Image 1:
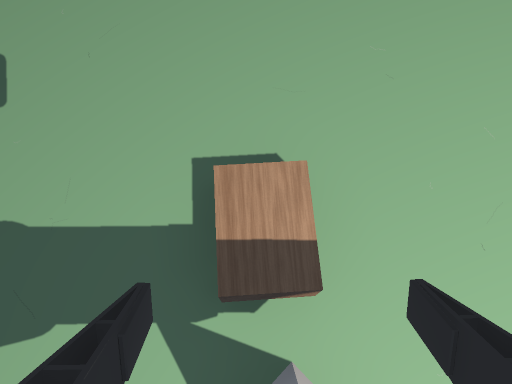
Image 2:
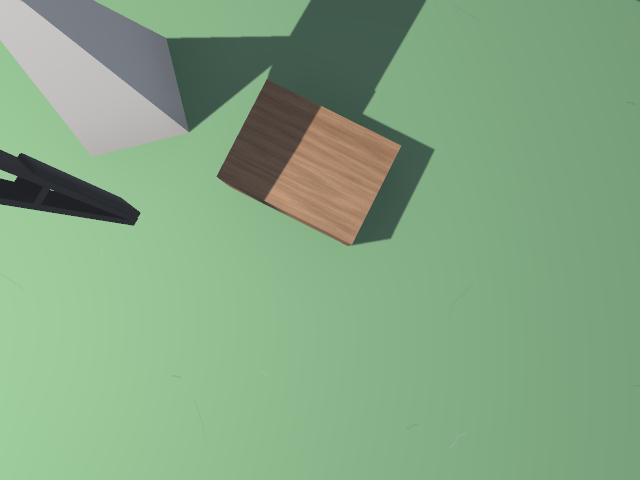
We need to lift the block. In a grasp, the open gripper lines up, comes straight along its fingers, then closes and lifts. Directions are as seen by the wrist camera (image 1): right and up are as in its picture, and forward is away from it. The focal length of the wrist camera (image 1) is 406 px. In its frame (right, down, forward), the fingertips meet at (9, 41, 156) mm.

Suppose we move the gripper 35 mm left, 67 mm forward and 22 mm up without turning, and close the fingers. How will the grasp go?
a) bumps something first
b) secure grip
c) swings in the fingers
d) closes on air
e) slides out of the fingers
a

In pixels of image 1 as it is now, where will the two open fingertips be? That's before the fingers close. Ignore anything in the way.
(119, 228) and (298, 227)

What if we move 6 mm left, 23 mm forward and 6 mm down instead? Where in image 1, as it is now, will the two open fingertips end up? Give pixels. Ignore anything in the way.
(152, 300) and (375, 297)

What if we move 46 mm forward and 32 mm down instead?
(175, 340) and (373, 337)
